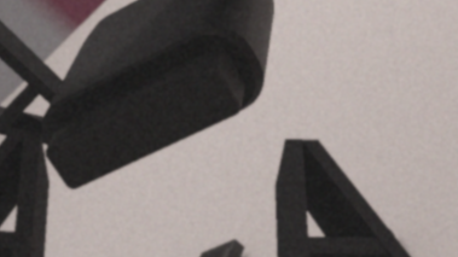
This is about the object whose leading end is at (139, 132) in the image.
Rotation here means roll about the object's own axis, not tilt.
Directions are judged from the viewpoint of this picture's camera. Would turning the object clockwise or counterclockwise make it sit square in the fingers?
counterclockwise
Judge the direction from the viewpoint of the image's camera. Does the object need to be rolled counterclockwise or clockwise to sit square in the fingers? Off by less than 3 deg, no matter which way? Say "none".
counterclockwise
